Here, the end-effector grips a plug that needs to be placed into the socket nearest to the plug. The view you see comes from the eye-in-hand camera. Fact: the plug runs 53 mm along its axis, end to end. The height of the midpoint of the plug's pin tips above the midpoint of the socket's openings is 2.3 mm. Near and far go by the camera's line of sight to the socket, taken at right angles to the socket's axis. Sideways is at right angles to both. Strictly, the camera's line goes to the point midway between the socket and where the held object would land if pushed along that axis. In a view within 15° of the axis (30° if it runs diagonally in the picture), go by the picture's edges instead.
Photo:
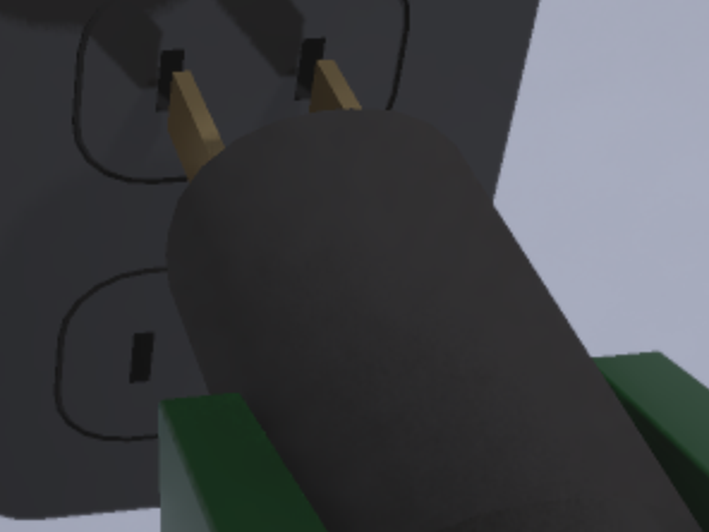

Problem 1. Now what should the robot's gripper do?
It's lined up and straight, so push it straight in.

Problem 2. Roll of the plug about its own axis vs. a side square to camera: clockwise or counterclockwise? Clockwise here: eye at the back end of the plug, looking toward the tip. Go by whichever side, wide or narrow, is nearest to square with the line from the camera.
Clockwise

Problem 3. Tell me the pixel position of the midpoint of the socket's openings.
[240, 75]

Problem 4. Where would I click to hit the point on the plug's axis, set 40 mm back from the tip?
[439, 476]

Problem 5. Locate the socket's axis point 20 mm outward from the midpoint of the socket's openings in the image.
[321, 237]

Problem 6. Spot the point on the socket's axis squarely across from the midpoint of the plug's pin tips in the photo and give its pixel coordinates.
[248, 91]

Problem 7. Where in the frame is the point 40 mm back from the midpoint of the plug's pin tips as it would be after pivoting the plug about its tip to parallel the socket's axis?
[440, 478]

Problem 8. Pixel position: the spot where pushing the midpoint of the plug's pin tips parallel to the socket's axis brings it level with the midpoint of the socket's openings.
[240, 75]

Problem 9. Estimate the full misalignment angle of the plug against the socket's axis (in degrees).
0 degrees
